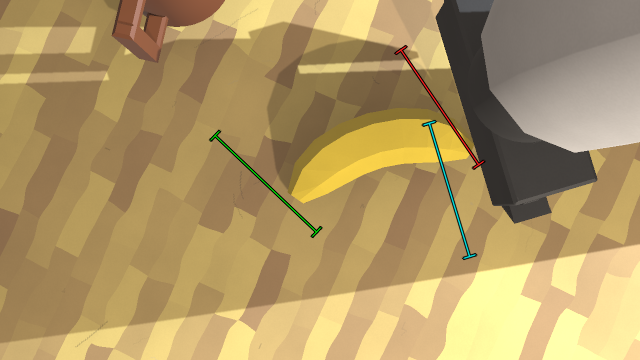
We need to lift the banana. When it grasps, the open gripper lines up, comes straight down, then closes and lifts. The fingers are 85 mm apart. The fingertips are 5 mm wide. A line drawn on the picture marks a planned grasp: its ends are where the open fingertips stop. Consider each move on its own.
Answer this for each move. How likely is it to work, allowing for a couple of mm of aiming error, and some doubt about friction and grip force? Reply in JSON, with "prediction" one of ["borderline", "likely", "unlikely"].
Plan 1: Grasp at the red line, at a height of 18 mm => {"prediction": "unlikely"}
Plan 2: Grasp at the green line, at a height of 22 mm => {"prediction": "unlikely"}
